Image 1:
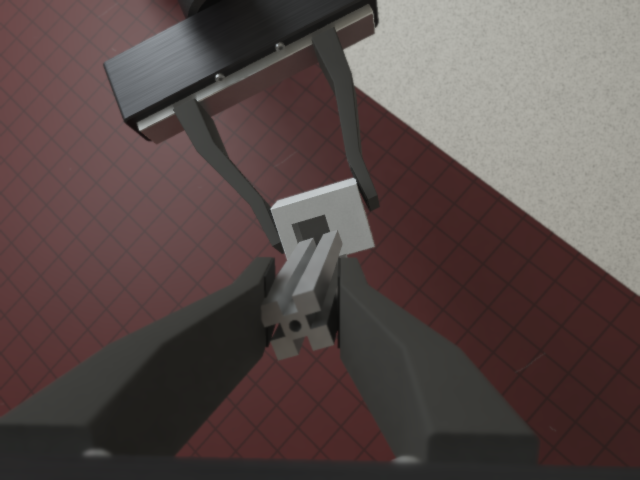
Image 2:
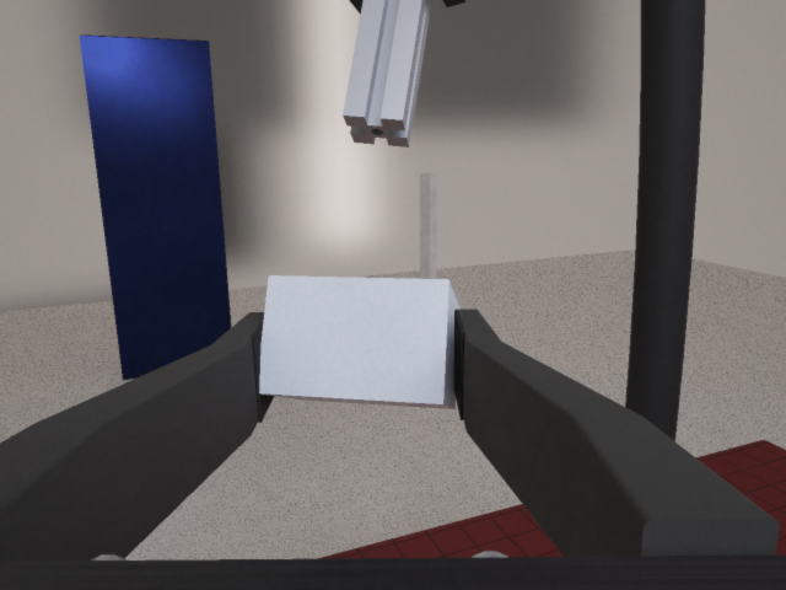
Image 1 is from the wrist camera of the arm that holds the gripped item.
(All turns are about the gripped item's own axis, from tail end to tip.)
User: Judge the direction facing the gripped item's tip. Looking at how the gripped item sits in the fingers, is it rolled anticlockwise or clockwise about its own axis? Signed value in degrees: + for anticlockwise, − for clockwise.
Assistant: -20
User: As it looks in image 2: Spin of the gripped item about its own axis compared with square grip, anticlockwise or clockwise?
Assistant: Clockwise
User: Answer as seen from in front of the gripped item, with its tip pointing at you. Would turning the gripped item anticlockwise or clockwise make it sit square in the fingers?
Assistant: Anticlockwise
